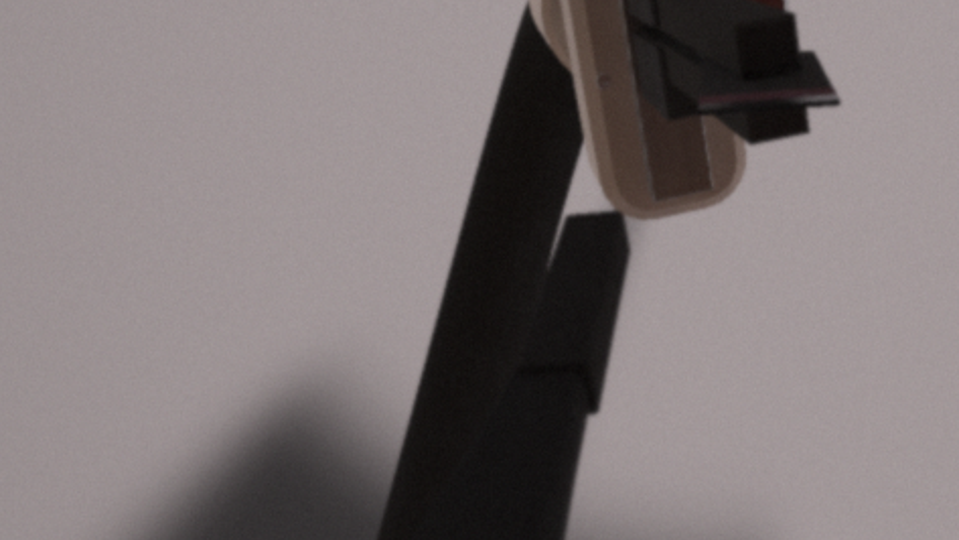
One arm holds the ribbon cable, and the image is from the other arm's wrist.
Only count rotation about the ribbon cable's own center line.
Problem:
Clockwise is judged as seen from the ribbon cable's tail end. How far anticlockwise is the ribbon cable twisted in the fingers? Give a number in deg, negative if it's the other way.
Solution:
4
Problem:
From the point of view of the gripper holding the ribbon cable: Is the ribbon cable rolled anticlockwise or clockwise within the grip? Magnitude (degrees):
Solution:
Anticlockwise, 4 degrees
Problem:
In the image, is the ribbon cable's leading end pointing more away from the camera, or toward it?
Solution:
Toward
